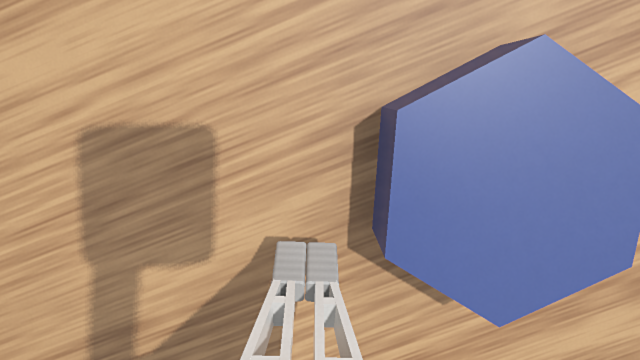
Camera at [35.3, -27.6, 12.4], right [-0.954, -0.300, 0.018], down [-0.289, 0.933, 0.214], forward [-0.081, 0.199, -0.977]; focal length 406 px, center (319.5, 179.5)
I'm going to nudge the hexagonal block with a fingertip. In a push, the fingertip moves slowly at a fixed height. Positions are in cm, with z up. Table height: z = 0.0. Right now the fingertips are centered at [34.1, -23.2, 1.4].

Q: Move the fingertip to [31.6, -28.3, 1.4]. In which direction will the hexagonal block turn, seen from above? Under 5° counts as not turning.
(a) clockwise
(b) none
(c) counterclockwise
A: a
